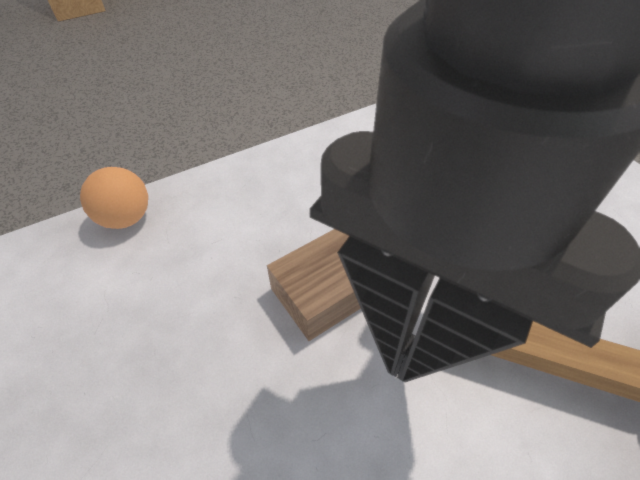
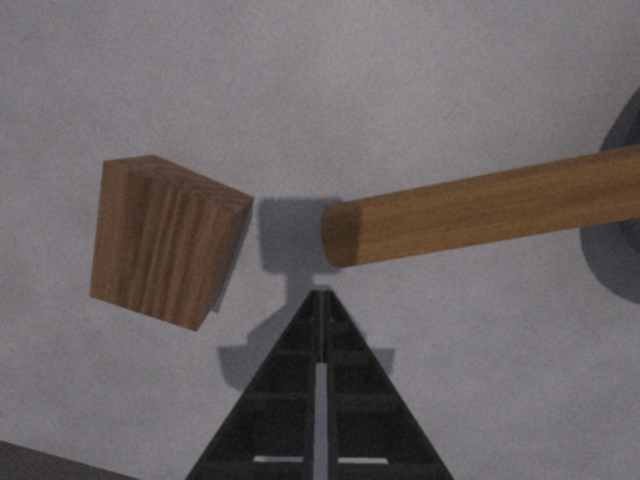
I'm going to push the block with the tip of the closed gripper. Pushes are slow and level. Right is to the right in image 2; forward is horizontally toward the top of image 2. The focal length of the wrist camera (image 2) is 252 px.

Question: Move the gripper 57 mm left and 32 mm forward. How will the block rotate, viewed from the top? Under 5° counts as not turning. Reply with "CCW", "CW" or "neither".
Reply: CCW
